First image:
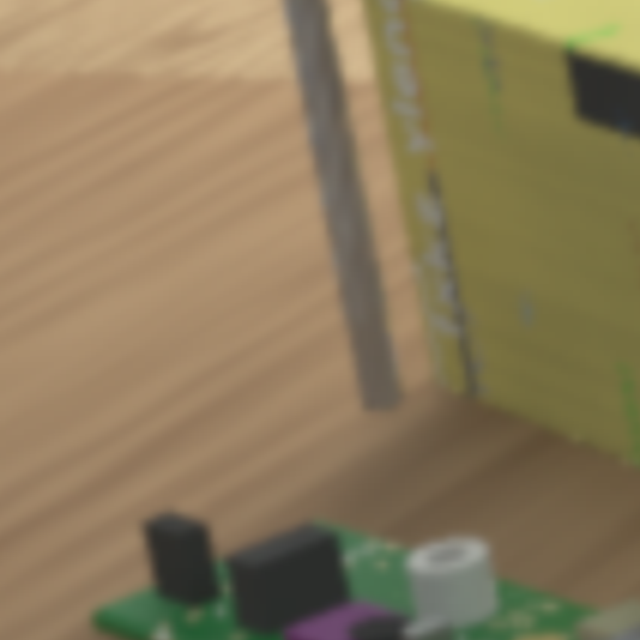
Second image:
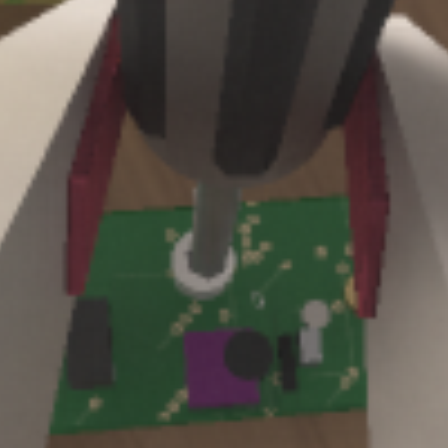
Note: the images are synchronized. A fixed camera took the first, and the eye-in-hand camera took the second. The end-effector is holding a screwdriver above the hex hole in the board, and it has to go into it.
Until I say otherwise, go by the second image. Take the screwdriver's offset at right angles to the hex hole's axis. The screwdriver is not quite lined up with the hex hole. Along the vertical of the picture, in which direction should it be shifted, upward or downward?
Upward
